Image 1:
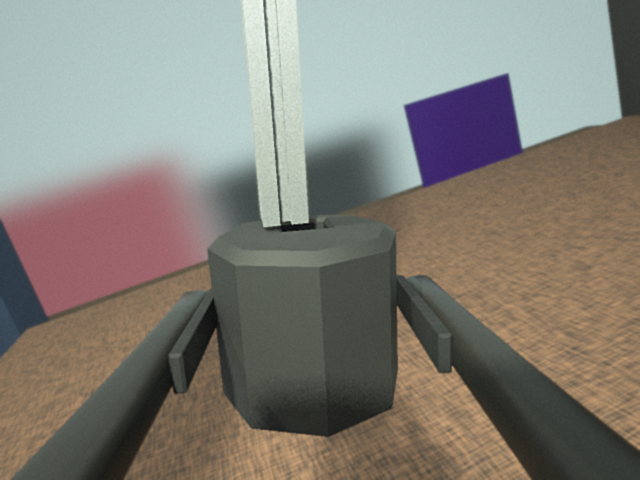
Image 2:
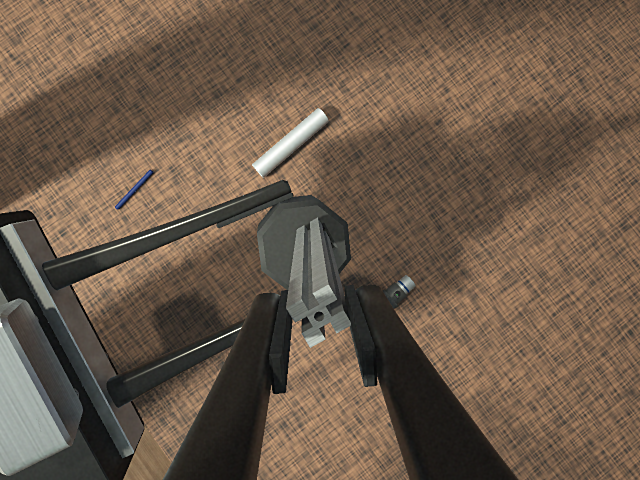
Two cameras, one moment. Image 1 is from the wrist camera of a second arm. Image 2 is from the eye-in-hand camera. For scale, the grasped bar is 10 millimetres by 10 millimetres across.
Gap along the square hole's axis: 1.7 mm

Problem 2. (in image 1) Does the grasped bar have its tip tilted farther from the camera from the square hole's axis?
Yes

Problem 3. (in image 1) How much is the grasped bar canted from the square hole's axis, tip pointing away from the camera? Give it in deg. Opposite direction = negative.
5

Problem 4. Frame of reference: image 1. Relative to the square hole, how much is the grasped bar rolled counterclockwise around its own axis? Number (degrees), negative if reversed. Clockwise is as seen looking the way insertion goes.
1
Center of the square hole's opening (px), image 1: [304, 224]
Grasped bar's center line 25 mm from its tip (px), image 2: [314, 245]
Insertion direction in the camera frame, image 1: [0.05, 0.97, 0.24]

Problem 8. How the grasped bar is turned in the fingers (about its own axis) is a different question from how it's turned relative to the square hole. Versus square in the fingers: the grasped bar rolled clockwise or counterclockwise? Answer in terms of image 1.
Counterclockwise
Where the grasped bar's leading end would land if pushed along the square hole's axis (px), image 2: [312, 233]
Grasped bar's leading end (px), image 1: [283, 218]
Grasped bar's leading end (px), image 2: [313, 233]
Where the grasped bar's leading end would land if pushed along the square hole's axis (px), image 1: [284, 226]

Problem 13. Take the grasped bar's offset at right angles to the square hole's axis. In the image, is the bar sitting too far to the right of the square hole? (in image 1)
No

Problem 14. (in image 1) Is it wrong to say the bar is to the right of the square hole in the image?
Yes
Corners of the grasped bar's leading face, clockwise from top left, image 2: [296, 229], [317, 217], [329, 238], [308, 249]
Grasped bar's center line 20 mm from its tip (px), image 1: [277, 129]
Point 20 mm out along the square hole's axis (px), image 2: [323, 250]

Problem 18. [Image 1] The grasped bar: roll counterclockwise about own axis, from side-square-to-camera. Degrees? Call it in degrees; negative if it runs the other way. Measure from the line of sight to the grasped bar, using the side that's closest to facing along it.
5
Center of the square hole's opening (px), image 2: [318, 242]
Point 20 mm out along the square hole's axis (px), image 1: [298, 136]
